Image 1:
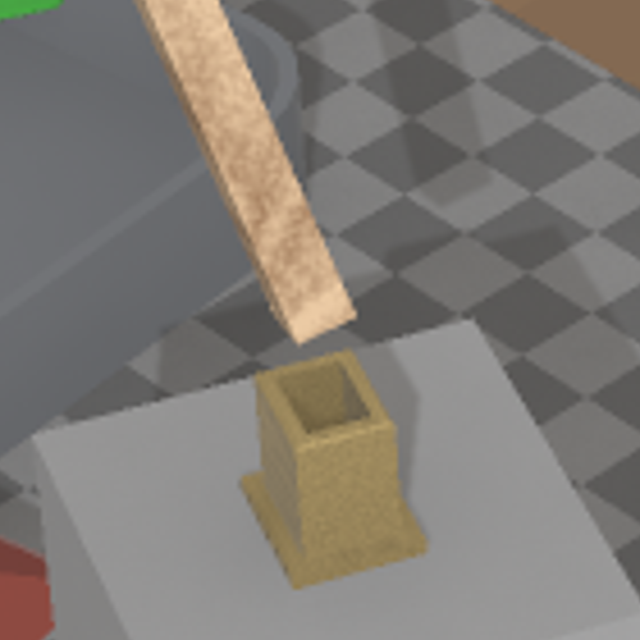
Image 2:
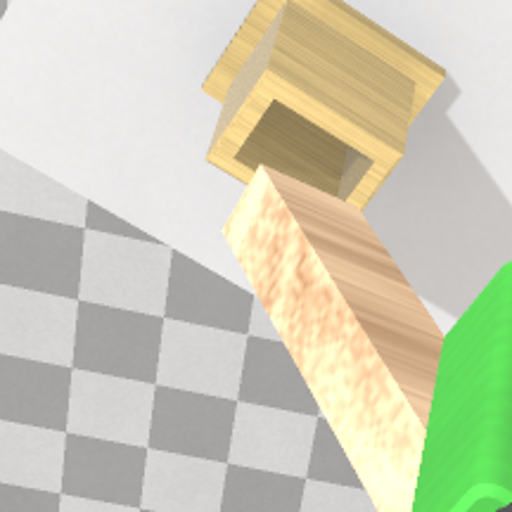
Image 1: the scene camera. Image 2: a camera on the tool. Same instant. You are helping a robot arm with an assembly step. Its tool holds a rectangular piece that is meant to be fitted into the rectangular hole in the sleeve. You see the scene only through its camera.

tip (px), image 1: [315, 317]
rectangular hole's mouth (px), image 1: [323, 397]
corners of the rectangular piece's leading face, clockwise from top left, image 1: [275, 317], [333, 289], [356, 316], [297, 345]
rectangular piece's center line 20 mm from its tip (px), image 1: [243, 152]
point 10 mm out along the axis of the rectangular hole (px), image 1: [317, 323]
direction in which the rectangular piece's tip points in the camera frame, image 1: [0.34, 0.87, 0.36]
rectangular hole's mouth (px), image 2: [304, 159]
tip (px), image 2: [290, 218]
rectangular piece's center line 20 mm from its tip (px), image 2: [364, 338]
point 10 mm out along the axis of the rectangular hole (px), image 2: [290, 215]
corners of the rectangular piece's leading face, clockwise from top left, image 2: [260, 163], [357, 206], [318, 270], [221, 230]
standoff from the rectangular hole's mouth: 10.9 mm
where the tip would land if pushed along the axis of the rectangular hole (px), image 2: [305, 158]
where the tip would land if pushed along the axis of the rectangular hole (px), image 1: [322, 397]
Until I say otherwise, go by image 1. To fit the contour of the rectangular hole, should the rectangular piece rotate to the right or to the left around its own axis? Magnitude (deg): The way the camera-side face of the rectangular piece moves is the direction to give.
0.0°
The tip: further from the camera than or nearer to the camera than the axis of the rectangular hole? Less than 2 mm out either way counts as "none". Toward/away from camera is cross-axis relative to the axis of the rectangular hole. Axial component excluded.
none
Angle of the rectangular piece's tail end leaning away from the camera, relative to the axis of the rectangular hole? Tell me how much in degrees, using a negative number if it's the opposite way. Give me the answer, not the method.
15.5
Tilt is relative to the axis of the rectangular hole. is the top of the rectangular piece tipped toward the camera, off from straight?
no
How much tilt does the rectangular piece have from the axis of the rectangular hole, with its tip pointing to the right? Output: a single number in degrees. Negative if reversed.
17.8
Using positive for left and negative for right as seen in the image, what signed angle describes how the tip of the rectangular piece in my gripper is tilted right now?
-17.8°
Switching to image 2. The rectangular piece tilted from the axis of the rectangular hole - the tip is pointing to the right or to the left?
left
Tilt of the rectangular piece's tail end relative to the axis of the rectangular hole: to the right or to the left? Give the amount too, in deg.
right, 22.5°
